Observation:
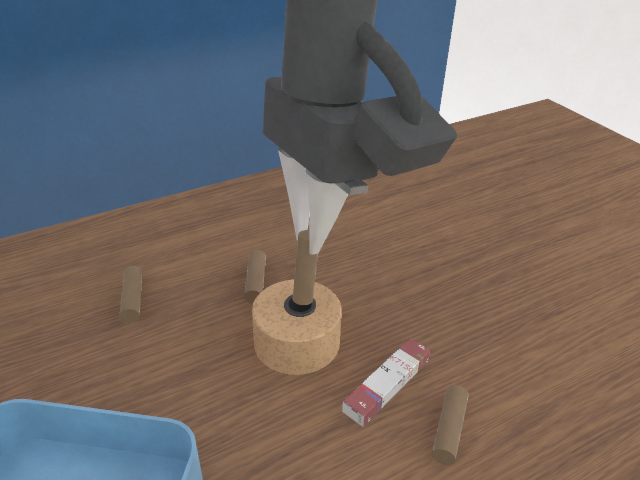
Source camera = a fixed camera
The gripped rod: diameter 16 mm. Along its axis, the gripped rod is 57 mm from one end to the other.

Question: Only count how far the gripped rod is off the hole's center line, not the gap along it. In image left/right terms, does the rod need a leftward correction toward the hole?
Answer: Yes

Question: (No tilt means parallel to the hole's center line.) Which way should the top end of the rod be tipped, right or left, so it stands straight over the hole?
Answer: It should be tipped left.

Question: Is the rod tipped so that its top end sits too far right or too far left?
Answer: right

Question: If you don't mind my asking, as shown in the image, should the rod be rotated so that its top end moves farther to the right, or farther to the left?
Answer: Its top end should move 5° farther to the left.

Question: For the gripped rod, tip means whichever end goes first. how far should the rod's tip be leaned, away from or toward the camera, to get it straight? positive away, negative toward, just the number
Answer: +8°

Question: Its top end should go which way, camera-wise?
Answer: Toward the camera.

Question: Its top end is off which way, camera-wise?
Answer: Away from the camera.
